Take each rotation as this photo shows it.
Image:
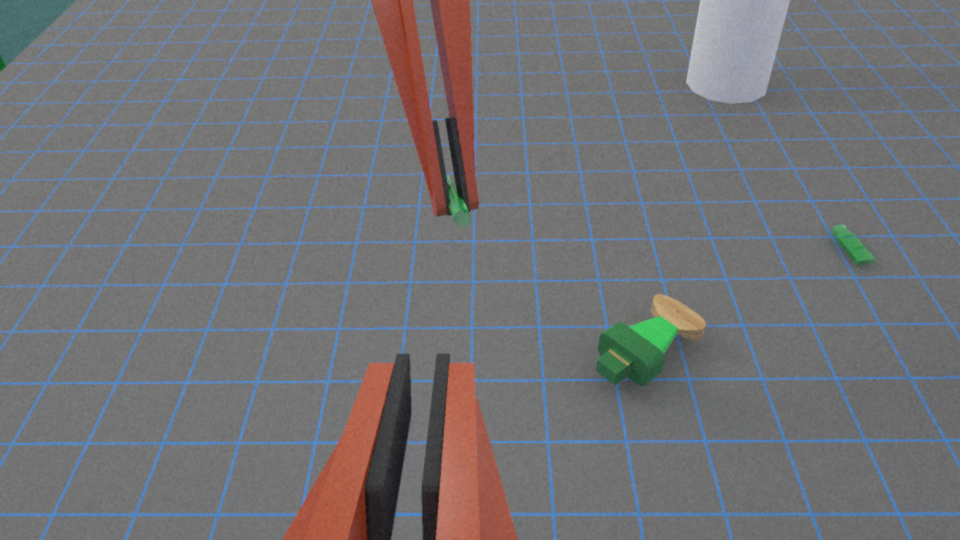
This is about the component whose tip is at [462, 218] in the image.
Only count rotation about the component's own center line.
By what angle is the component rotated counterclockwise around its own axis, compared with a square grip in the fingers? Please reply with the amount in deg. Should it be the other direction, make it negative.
+14
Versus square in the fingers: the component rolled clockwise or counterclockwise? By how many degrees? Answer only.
counterclockwise, 14°
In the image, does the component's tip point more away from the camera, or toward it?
toward
